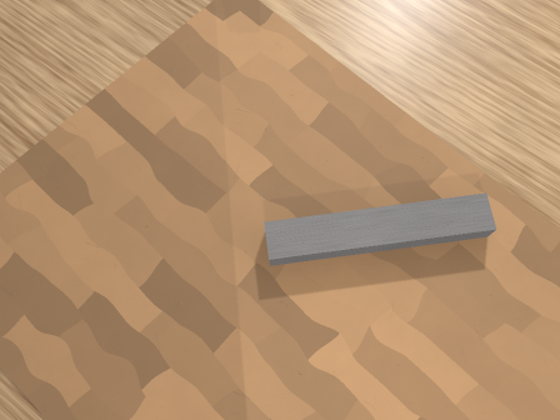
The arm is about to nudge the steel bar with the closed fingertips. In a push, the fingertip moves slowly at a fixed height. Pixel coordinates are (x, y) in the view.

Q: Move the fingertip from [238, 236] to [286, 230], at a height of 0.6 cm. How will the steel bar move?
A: It slides along with almost no turn.
